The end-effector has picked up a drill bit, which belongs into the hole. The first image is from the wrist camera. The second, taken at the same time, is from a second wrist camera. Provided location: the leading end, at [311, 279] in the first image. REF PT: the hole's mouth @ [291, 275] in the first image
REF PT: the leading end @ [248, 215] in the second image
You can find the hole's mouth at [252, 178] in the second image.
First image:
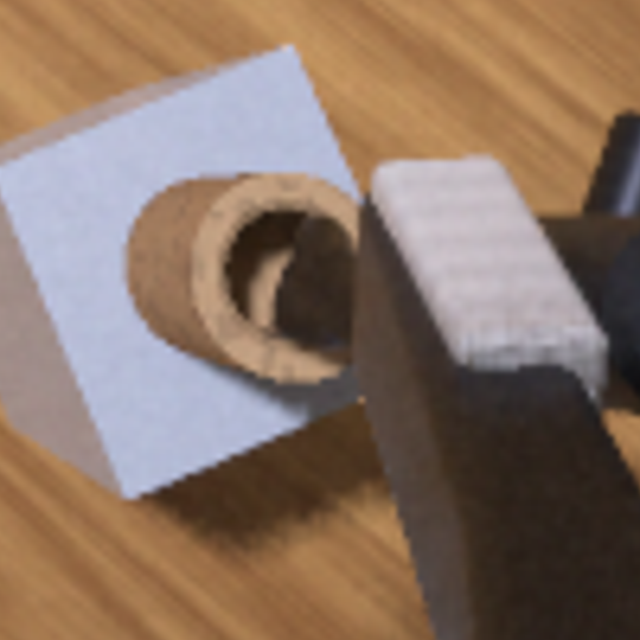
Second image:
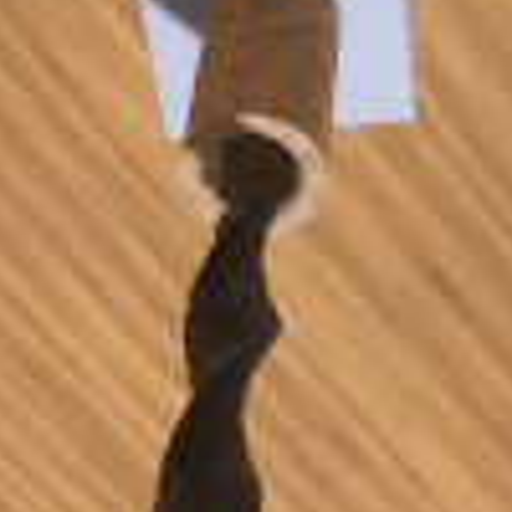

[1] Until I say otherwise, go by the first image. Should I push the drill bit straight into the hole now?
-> Yes. It's lined up and straight, so guide it straight in.
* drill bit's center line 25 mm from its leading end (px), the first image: [408, 289]
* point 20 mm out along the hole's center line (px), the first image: [361, 282]
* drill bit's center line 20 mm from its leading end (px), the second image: [229, 350]
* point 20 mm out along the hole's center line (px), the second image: [234, 306]
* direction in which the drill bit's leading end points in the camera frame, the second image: [0.11, -0.68, 0.73]
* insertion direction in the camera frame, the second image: [0.11, -0.68, 0.73]
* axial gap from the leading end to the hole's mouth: 6.3 mm
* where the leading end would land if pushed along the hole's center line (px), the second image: [253, 177]
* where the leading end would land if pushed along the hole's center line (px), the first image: [290, 277]
